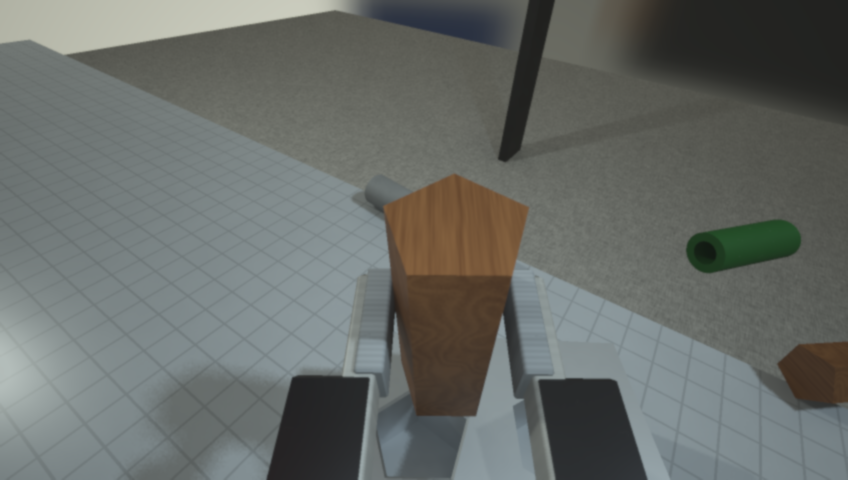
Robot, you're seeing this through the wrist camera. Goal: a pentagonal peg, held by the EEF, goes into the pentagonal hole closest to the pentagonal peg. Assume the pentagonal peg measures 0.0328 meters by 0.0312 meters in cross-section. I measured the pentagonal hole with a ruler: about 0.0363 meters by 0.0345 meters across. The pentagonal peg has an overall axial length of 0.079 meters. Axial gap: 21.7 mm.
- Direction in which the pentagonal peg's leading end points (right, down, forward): [0.00, 0.67, 0.74]
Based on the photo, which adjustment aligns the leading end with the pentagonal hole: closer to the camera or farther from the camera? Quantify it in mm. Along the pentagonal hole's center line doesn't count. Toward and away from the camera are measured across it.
Closer, 11 mm
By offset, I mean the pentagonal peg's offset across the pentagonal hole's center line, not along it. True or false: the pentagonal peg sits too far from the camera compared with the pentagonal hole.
True
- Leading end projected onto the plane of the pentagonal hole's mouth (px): (440, 406)
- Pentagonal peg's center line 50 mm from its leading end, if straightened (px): (461, 279)
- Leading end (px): (445, 376)
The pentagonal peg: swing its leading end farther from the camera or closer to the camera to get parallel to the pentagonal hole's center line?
Closer
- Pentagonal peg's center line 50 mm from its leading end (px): (451, 299)
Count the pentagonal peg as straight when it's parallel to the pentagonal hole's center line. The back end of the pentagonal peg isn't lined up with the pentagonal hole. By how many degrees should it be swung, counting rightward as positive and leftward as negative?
+2.5°
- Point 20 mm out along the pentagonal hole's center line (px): (423, 404)
